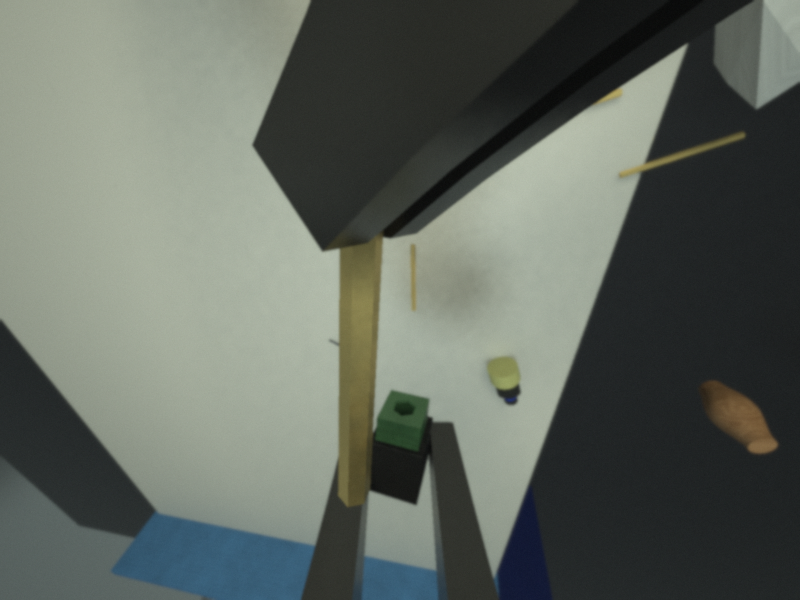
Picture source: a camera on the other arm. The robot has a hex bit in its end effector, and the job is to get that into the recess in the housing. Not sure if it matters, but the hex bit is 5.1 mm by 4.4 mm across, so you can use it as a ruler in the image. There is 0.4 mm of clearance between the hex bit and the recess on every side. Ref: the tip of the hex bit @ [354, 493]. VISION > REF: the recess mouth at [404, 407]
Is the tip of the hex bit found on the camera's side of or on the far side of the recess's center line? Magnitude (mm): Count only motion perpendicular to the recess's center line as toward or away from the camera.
camera's side, 31.9 mm

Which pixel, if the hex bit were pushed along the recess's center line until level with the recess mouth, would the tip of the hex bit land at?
[353, 528]

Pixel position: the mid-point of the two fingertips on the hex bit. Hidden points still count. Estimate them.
[345, 205]

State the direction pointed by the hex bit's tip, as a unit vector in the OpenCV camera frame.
[-0.07, 0.94, 0.34]

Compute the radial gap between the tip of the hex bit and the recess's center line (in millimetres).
33.1 mm
